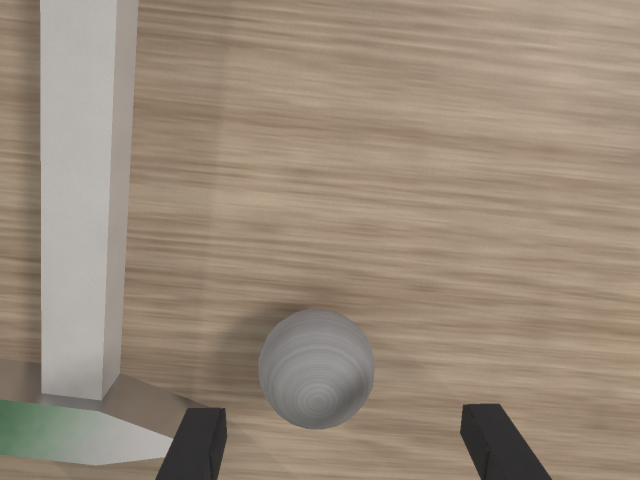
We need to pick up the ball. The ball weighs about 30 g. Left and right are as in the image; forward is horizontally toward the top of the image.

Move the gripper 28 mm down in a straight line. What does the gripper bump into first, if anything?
Nothing
